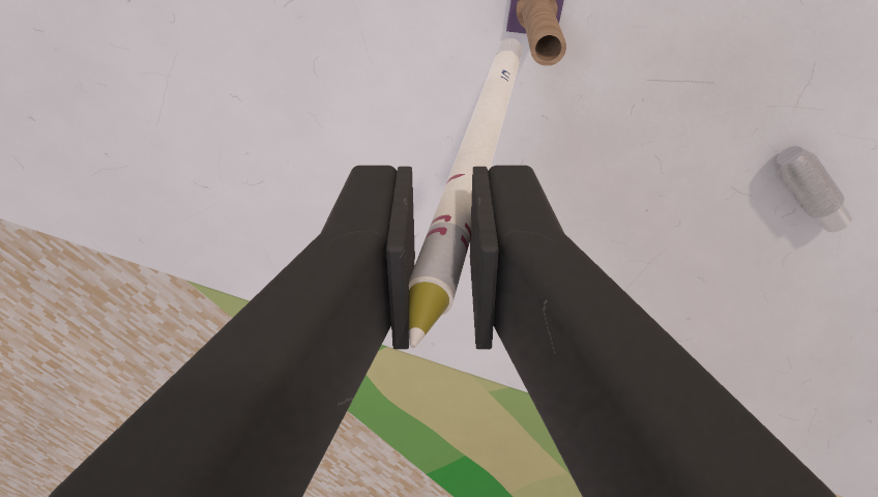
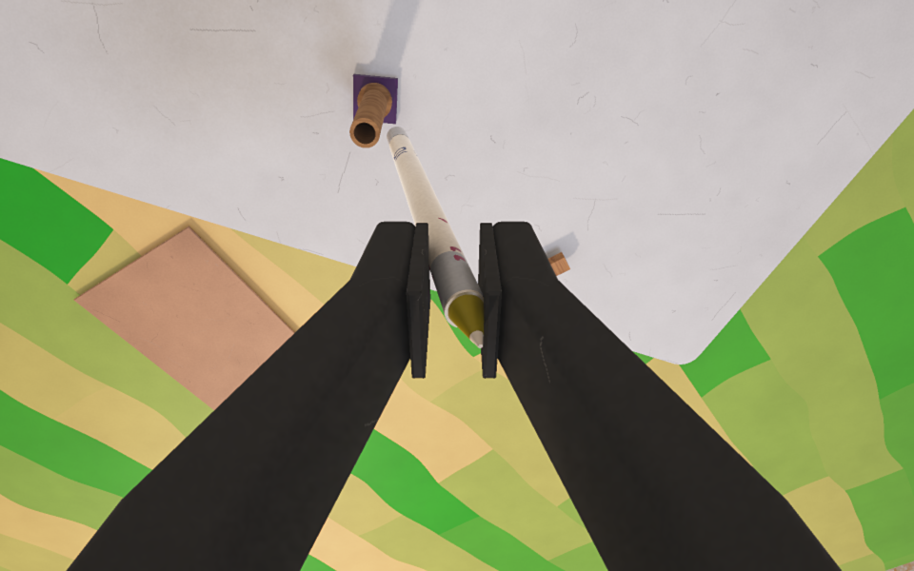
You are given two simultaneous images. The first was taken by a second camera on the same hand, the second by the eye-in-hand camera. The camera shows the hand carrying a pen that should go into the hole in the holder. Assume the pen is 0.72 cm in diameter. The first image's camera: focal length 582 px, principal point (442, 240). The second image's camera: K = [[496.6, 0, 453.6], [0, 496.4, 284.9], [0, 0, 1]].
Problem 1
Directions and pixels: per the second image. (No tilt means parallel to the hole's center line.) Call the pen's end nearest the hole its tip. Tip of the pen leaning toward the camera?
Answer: No

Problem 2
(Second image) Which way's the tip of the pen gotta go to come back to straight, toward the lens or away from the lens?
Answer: Toward

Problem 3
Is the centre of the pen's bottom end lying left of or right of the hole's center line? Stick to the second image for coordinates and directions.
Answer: right

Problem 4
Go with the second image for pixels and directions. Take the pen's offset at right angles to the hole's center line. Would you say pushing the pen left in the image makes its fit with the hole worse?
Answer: No

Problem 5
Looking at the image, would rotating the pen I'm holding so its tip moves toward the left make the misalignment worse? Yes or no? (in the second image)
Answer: Yes

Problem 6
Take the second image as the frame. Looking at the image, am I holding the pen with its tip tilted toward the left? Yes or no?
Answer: Yes
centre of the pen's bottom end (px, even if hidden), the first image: (510, 49)
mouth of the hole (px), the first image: (548, 48)
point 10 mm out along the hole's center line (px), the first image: (551, 58)
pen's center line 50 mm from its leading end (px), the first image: (486, 122)
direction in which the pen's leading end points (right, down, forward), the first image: [0.20, -0.59, 0.79]
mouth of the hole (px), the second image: (364, 133)
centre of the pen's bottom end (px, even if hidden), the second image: (396, 136)
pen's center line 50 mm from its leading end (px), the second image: (416, 185)
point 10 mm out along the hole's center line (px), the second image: (362, 142)
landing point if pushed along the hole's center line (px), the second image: (396, 133)
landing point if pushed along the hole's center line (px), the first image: (510, 46)
